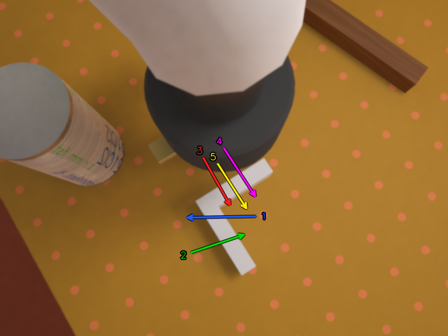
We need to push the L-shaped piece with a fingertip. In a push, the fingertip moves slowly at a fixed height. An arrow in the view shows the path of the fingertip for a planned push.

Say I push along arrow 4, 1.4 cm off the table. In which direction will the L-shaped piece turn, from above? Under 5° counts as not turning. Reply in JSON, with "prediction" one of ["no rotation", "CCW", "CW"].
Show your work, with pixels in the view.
The push goes from (224, 148) to (254, 195).
In the view, it goes mostly down.
The center of mass is at (232, 211).
The push's line passes right of the center of mass.
Pushing down, right of the center of mass, turns it clockwise.
Answer: {"prediction": "CW"}
